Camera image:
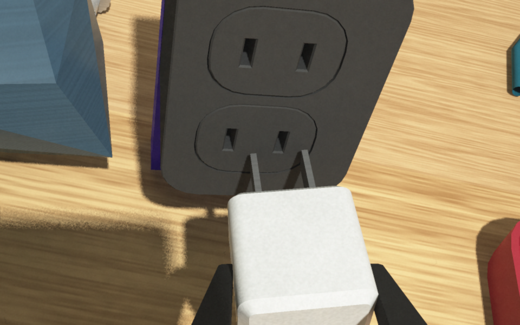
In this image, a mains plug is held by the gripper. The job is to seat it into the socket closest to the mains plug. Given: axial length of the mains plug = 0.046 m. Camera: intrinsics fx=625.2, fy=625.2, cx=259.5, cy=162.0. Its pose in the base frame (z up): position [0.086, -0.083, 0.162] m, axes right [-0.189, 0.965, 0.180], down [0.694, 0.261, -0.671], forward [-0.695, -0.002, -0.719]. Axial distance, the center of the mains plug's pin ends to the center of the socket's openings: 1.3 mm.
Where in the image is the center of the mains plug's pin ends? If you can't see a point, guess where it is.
(278, 159)
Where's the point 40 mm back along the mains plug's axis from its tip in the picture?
(303, 301)
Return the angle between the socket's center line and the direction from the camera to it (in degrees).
46 degrees
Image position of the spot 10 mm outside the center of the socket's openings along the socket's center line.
(260, 172)
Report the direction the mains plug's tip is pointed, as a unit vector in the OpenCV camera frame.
[-0.11, -0.74, 0.66]
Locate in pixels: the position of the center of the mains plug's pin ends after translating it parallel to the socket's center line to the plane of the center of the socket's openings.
(277, 155)
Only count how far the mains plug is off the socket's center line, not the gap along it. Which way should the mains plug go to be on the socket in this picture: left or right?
left
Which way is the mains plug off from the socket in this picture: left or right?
right
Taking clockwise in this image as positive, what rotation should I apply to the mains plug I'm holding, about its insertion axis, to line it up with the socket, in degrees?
+10°
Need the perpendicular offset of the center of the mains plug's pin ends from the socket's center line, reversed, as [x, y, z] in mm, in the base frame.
[1.9, -6.1, 4.7]
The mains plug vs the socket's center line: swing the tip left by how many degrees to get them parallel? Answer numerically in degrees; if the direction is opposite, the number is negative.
0
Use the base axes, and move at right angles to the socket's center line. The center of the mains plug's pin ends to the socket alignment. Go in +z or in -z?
+z
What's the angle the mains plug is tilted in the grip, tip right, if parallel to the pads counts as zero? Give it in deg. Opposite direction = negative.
-6
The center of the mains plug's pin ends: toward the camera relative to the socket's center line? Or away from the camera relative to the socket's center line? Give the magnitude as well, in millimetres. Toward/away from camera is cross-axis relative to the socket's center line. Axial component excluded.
Away, 6.4 mm
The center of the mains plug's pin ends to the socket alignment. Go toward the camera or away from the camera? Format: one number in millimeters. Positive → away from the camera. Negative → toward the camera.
-6.4
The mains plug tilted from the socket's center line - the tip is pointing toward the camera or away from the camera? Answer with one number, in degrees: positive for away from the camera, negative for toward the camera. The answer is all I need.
0
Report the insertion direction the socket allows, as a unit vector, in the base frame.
[-0.95, -0.30, 0.00]
